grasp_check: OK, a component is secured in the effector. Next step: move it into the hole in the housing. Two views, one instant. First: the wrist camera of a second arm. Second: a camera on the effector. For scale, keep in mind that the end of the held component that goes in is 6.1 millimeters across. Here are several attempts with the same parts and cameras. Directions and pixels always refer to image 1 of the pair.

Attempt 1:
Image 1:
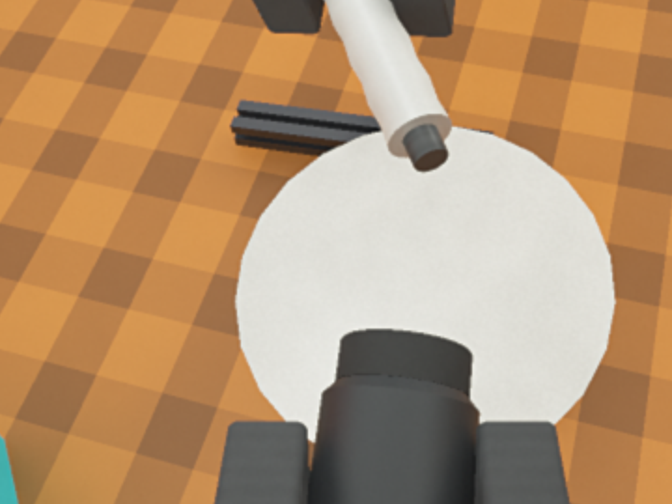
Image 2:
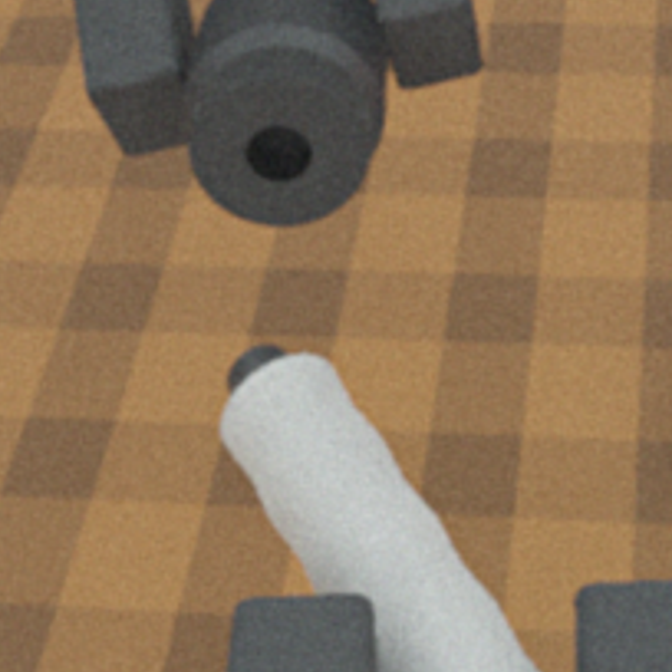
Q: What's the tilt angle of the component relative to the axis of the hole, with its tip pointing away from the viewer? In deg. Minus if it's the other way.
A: -12
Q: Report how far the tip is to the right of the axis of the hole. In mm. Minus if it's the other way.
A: 0.8
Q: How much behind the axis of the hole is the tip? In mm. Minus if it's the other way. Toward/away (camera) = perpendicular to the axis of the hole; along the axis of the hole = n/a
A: 3.7

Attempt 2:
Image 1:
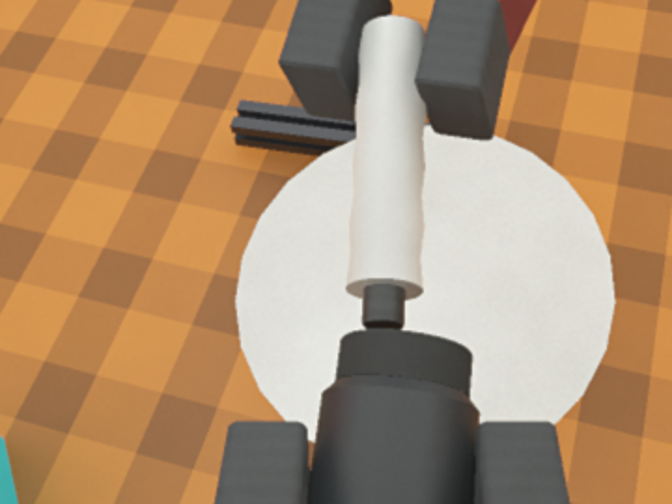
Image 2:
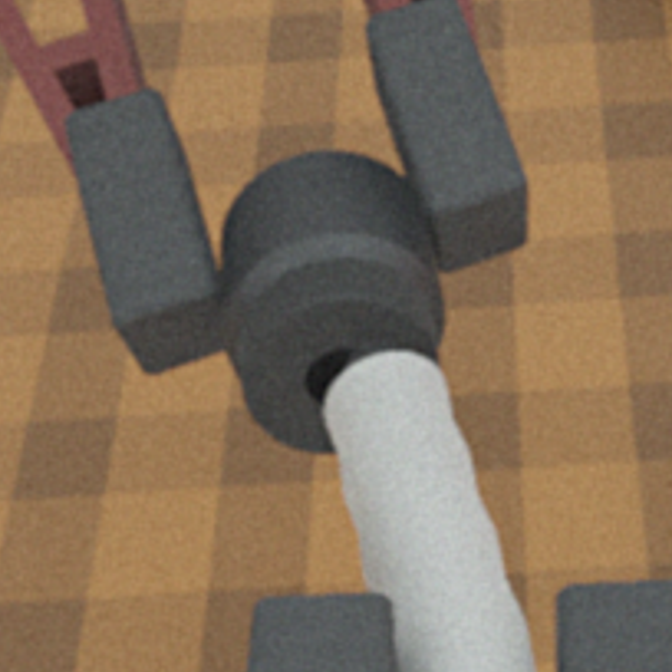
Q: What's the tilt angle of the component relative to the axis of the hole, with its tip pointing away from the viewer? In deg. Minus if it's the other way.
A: -2
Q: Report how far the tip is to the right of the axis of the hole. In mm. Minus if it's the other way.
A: -3.6
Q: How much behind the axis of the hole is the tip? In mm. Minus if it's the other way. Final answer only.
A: -1.7

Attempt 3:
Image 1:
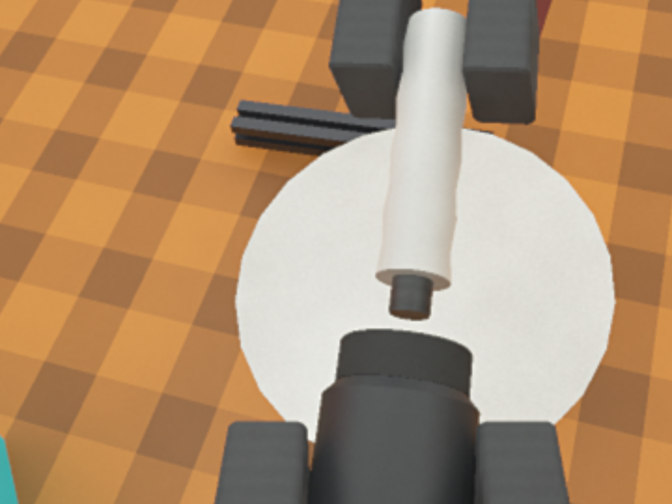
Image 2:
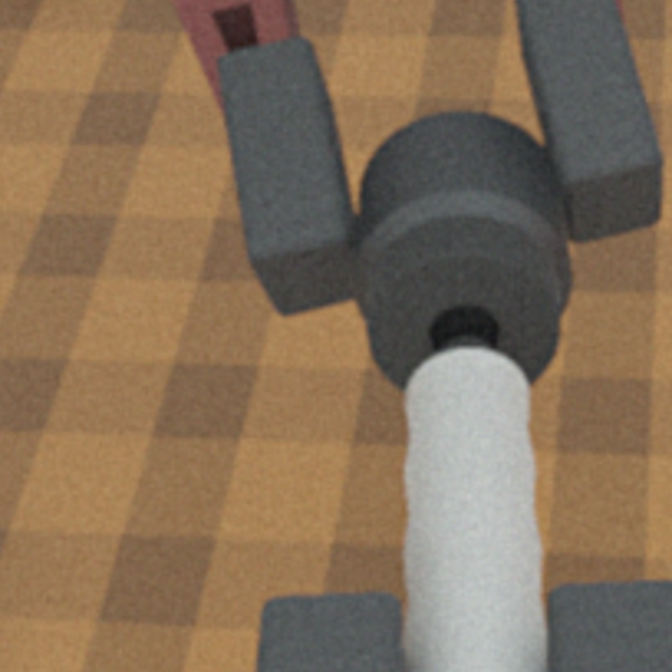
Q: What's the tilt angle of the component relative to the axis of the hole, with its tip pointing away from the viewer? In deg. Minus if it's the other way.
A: 0
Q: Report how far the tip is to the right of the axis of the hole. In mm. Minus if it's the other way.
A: -0.1
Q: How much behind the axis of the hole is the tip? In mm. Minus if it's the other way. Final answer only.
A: 0.1

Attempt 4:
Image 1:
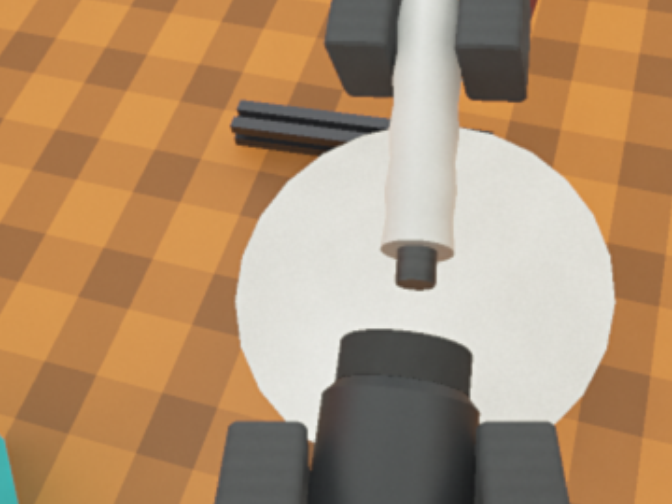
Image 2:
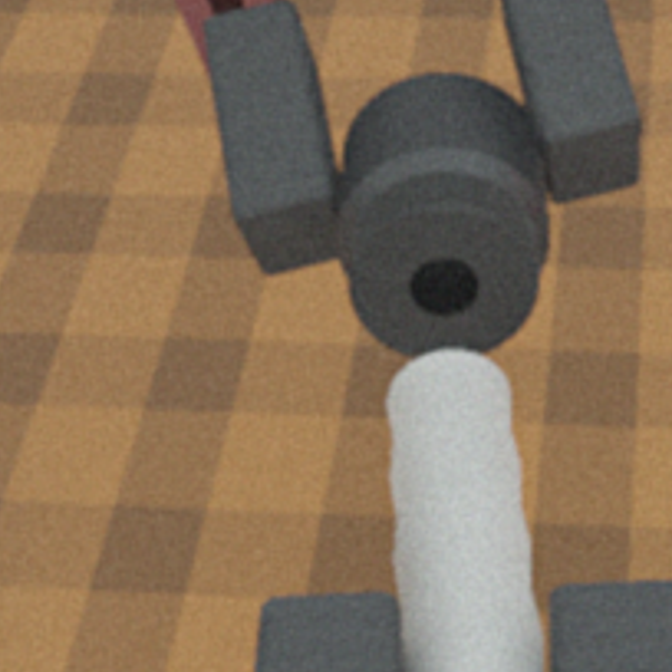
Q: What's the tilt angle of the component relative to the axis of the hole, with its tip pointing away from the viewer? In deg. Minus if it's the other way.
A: 0
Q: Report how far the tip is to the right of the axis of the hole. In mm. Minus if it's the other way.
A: 0.3
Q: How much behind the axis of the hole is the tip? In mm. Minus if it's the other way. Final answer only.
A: 2.0

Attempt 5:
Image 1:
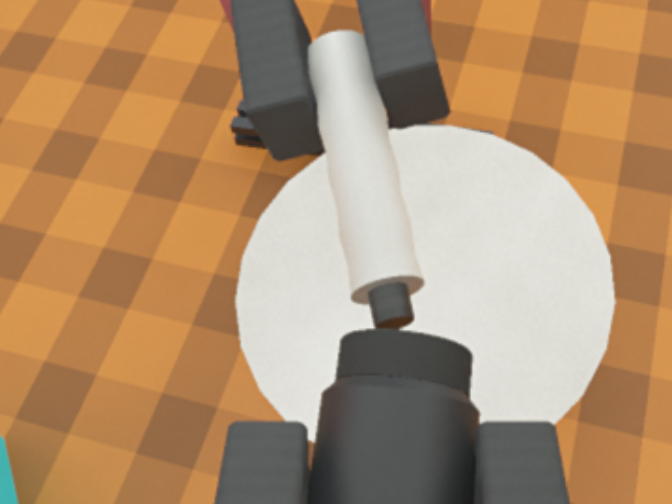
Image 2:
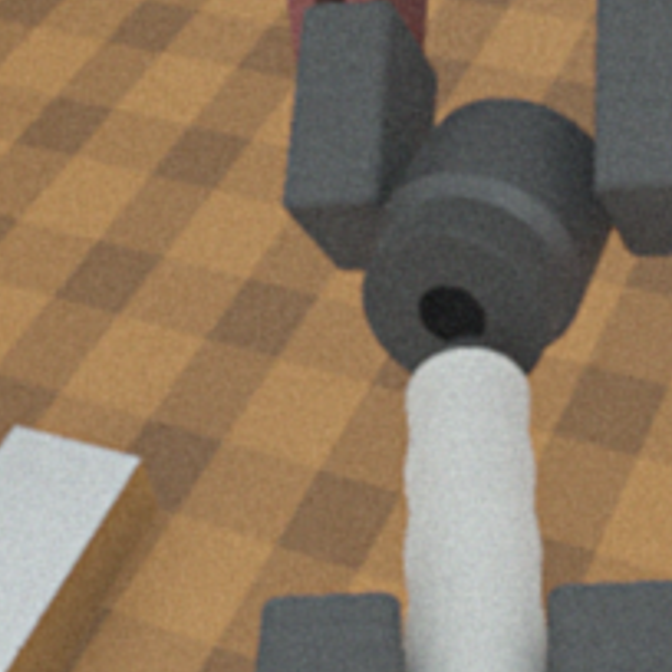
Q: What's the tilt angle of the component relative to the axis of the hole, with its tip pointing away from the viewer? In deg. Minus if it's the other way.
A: -4
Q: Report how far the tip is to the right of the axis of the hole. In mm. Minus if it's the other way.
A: -2.0
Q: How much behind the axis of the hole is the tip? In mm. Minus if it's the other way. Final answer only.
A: 2.8
